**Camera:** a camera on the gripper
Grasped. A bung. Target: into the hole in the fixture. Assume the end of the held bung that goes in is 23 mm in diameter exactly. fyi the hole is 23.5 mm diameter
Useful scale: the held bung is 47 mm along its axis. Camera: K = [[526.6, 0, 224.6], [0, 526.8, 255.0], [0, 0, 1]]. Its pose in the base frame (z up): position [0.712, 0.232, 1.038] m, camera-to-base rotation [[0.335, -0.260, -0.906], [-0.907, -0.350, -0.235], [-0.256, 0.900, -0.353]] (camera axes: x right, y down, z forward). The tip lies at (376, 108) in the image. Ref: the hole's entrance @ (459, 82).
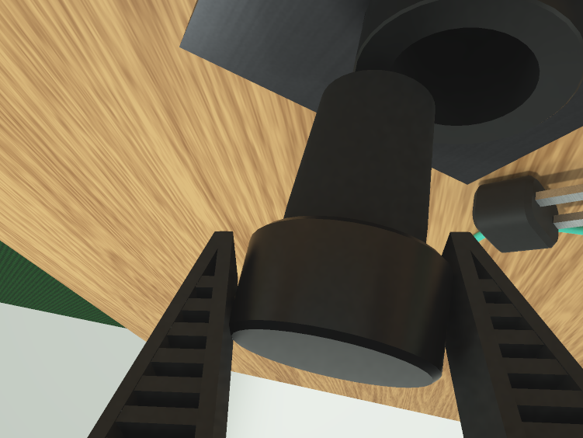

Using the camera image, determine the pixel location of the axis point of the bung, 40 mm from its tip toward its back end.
(335, 319)
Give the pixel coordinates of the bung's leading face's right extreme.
(434, 112)
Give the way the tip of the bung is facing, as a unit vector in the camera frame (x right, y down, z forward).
[0.25, -0.91, 0.32]
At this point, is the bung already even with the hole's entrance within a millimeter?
no
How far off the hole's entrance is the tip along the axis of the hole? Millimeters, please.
3.7 mm
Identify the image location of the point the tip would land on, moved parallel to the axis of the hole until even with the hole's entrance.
(379, 91)
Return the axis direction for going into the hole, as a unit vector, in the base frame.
[0.00, 0.00, -1.00]
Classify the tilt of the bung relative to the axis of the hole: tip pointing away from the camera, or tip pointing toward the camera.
toward
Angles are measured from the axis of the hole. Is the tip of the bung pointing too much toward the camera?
Yes
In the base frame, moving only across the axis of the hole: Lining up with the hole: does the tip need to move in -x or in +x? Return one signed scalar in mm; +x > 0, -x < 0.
10.1
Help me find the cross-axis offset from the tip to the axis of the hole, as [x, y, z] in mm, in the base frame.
[10.1, -9.0, 0.0]
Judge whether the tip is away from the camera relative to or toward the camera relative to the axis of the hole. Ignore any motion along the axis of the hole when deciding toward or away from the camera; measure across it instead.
away
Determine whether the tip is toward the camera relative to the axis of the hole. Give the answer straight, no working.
no
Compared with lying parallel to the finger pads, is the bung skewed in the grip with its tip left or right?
right
